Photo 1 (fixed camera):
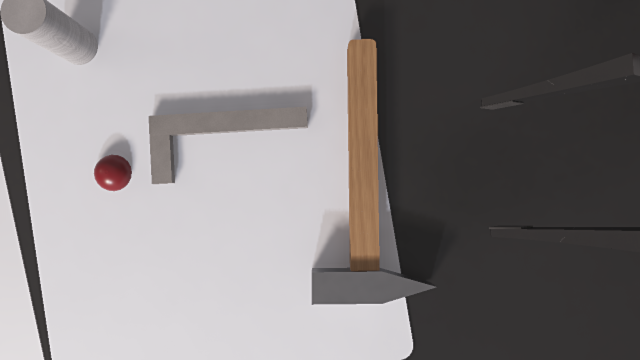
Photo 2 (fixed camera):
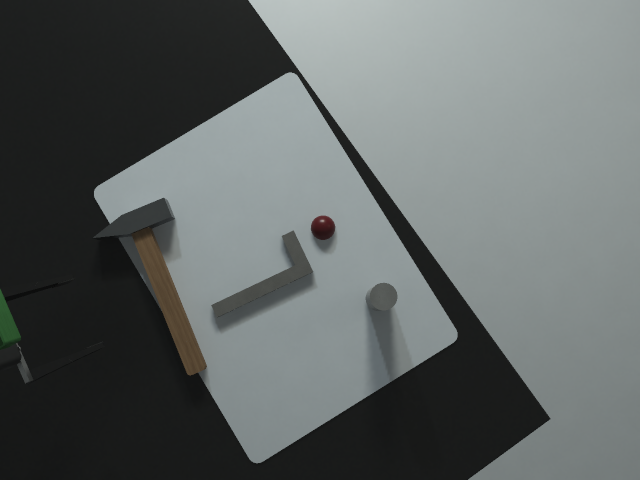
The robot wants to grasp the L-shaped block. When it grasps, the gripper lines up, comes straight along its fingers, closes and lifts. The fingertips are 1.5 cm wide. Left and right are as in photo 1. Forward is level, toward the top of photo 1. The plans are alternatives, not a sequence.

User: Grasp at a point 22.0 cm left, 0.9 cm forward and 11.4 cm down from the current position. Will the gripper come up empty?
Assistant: Yes.

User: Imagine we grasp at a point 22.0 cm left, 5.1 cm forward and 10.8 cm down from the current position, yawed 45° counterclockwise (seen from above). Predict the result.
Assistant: It slips out of the fingers as they lift.

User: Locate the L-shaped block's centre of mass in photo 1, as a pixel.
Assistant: (213, 130)

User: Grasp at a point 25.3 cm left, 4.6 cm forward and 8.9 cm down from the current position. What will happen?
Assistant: The fingers miss it, and close on air.

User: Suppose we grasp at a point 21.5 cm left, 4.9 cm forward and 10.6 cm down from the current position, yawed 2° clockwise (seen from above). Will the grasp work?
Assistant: Yes.

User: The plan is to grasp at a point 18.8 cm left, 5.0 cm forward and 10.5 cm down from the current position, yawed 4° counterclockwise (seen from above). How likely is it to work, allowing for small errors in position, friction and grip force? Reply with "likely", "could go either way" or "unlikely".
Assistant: likely

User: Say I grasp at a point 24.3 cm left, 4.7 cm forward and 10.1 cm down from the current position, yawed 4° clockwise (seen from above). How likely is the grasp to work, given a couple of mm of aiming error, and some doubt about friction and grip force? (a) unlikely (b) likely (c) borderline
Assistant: a

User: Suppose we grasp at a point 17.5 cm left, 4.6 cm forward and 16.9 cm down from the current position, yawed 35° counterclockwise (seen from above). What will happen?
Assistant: A finger hits the hammer on the way in.

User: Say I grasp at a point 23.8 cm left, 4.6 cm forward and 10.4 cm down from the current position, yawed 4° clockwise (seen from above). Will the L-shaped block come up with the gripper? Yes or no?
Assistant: Yes

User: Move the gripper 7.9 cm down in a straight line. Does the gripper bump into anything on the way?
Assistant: No.

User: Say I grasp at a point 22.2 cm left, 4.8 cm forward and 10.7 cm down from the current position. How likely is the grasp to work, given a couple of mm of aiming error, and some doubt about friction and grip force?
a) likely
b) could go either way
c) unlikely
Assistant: a

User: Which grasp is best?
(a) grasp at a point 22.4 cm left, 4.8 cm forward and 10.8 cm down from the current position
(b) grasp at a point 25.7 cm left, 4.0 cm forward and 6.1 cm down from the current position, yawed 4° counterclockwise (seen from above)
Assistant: (a)

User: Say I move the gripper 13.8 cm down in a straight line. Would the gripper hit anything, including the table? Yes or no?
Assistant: Yes

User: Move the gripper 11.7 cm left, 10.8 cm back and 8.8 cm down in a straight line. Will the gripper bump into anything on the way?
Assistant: No.
